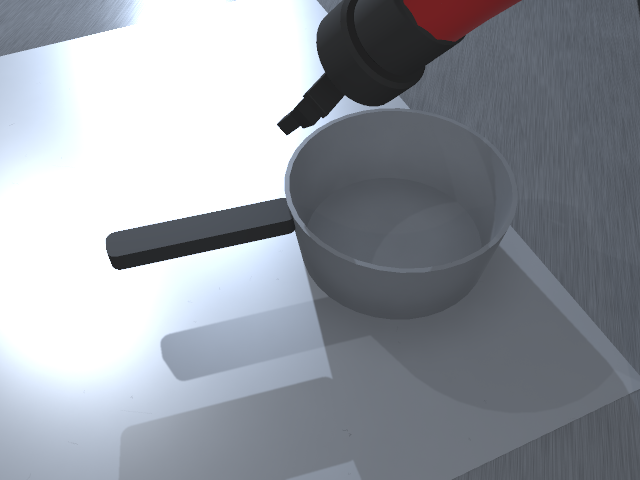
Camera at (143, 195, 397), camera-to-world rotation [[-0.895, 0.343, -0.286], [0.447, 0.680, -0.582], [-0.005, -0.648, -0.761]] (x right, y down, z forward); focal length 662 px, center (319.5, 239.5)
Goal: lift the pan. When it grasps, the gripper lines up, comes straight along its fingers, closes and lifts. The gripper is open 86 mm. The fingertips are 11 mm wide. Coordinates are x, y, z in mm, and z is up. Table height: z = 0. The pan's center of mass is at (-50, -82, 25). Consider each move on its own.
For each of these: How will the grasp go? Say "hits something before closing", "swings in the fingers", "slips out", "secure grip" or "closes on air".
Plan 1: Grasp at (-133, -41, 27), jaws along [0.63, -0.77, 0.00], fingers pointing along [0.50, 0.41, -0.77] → hits something before closing
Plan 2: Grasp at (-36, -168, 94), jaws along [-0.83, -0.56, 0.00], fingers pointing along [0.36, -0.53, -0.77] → closes on air
